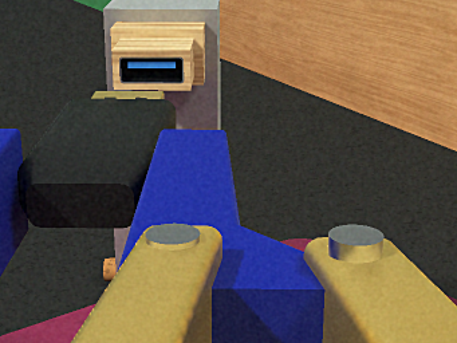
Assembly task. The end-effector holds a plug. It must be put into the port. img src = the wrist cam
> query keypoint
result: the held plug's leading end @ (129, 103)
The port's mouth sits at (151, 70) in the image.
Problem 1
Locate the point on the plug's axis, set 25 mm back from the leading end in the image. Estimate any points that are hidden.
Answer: (109, 145)
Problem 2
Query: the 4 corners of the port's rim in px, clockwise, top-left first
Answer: (120, 58), (182, 58), (182, 82), (121, 81)
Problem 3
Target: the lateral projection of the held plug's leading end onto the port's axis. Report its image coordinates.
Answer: (137, 100)
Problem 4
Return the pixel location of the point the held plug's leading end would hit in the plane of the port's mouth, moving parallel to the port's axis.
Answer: (144, 72)
